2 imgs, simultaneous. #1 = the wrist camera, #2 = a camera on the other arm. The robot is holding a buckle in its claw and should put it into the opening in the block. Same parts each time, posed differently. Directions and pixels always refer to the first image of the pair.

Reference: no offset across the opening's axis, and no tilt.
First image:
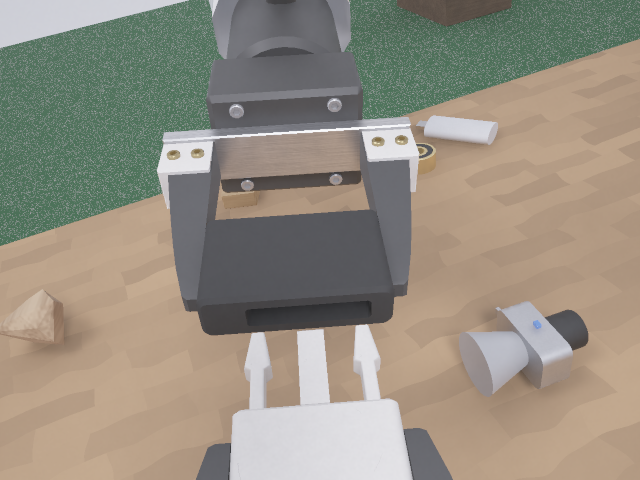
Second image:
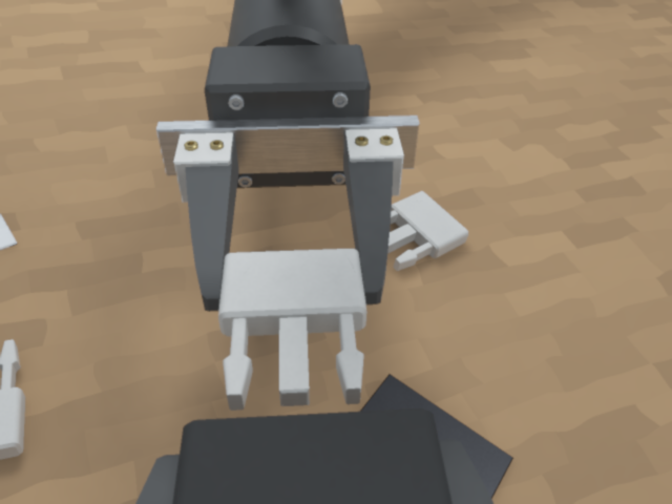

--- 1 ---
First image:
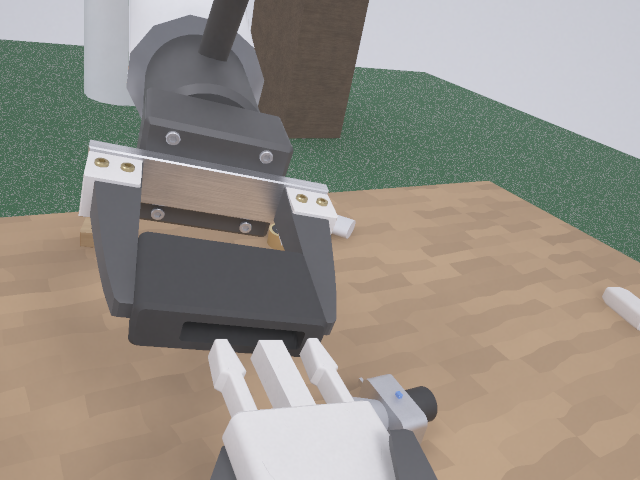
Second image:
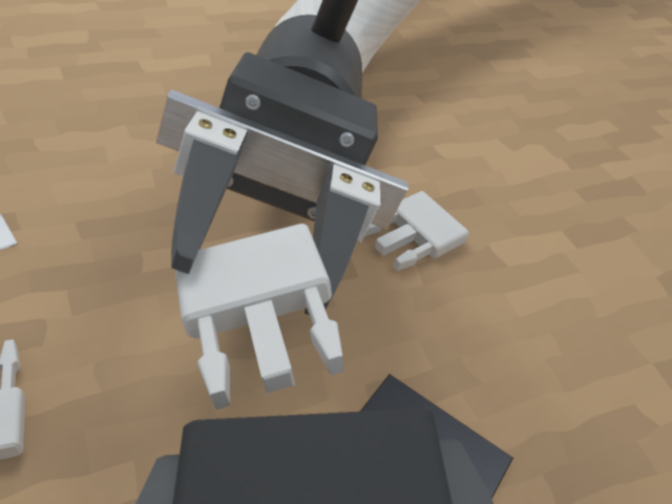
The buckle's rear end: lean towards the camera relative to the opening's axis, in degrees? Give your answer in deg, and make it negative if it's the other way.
-5
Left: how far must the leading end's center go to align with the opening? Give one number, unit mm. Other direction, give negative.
4.7
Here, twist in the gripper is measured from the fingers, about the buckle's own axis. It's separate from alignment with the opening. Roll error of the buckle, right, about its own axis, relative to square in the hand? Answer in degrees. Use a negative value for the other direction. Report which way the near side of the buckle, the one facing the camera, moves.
28
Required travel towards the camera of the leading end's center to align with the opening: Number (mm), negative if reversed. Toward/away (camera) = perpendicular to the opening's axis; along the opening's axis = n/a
-3.3
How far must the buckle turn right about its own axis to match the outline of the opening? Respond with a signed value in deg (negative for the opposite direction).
-6
